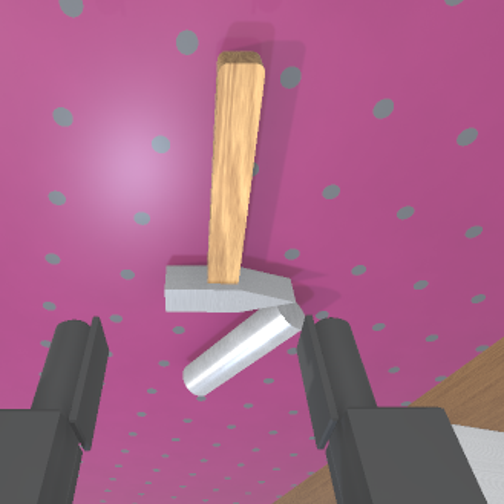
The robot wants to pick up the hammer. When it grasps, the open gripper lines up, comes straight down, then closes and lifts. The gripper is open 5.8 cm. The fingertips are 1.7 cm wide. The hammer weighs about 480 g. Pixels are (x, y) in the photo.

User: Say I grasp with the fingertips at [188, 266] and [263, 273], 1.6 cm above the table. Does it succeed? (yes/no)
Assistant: yes
